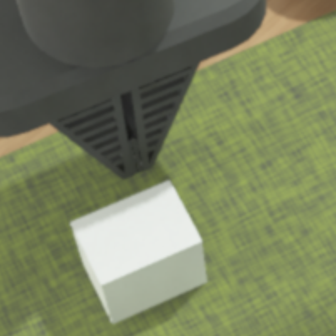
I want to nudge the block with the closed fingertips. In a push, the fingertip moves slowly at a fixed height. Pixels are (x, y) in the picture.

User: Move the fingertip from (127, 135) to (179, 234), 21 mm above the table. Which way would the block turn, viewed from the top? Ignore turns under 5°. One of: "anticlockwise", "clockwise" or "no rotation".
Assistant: clockwise
